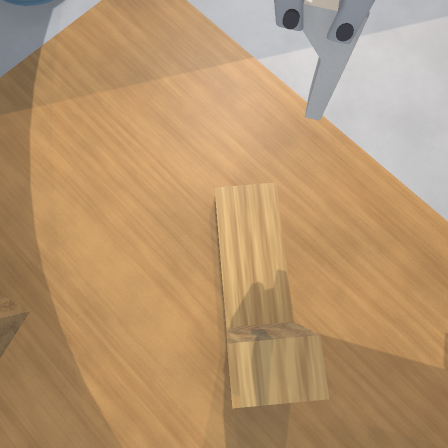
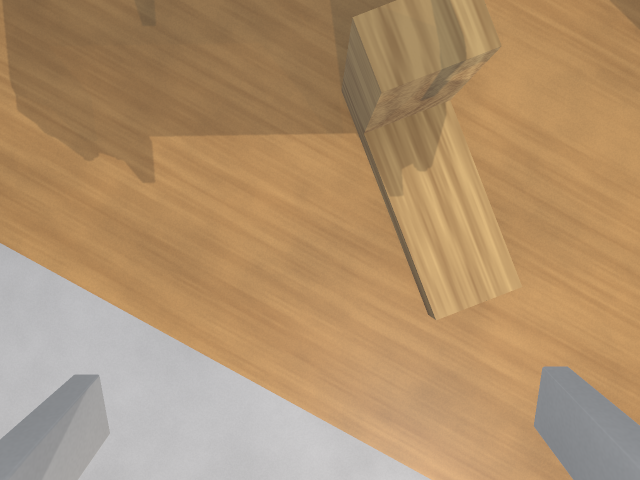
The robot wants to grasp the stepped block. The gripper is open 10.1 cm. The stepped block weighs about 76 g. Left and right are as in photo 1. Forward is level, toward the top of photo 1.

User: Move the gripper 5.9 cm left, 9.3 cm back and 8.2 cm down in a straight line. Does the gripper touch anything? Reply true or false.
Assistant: false
